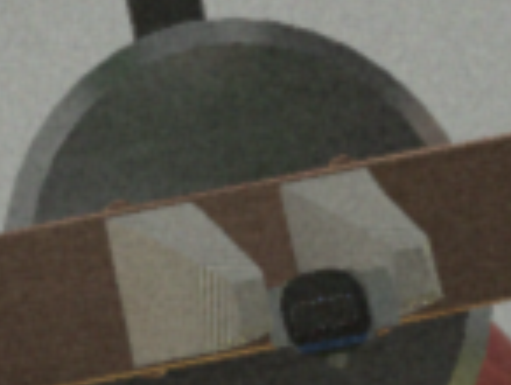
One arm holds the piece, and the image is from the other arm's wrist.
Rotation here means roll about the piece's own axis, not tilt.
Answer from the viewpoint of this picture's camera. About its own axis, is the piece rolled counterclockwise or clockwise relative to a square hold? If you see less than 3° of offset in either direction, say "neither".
neither
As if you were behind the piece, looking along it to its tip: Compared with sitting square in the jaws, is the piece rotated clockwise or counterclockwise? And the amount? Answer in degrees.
0°
